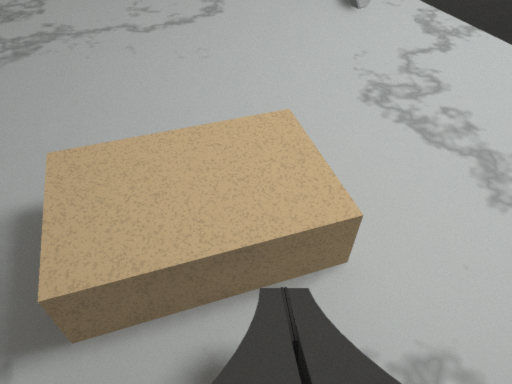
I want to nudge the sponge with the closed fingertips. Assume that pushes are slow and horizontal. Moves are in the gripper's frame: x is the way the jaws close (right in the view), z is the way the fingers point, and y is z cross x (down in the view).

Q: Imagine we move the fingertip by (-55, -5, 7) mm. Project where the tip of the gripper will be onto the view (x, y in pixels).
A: (110, 274)

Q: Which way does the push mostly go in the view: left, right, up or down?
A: left

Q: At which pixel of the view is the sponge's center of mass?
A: (197, 207)

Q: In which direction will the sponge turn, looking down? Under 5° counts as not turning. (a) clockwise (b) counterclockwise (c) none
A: a
